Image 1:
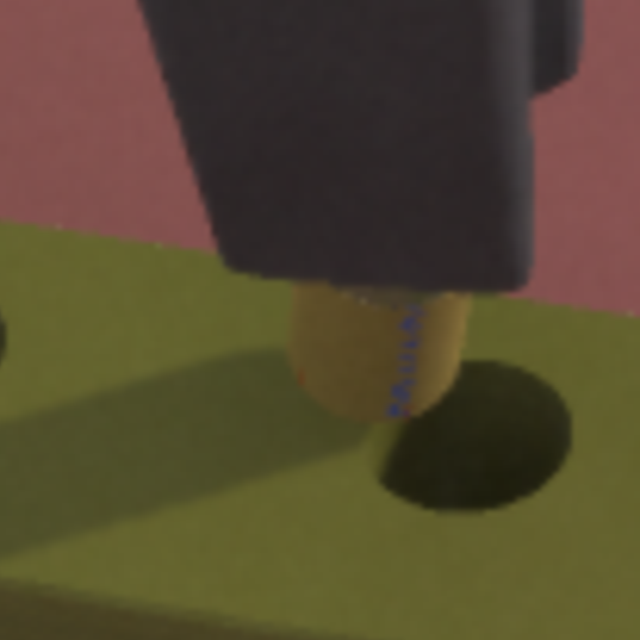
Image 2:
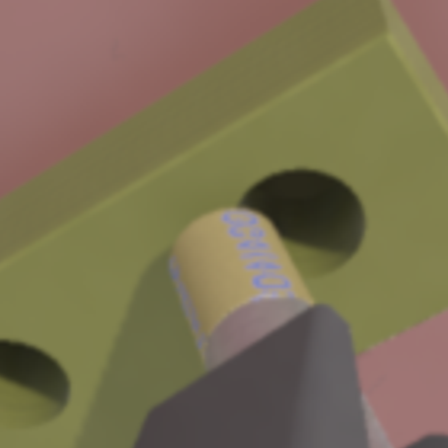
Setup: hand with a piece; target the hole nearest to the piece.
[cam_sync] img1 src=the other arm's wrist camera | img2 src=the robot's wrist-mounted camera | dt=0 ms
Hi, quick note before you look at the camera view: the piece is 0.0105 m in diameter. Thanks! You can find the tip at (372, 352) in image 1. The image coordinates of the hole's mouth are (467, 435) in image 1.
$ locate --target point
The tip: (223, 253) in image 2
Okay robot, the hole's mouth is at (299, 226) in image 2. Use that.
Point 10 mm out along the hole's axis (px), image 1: (456, 315)
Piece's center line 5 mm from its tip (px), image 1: (379, 307)
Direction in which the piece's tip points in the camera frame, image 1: [-0.10, 0.37, 0.92]
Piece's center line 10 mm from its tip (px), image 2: (253, 320)
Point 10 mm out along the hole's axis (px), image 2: (303, 289)
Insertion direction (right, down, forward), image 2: [-0.03, -0.55, 0.83]
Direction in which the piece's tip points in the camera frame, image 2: [-0.31, -0.55, 0.78]
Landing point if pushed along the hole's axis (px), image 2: (224, 236)
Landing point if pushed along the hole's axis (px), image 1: (376, 384)

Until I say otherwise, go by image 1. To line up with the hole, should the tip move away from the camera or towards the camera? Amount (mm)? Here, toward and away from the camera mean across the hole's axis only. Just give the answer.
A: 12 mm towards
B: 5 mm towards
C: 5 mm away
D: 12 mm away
B

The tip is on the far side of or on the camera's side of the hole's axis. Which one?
Far side

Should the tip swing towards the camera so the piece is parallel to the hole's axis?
Yes

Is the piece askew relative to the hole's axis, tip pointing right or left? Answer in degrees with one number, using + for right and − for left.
-8.4

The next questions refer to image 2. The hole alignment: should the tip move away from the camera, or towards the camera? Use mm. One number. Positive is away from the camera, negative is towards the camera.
-1
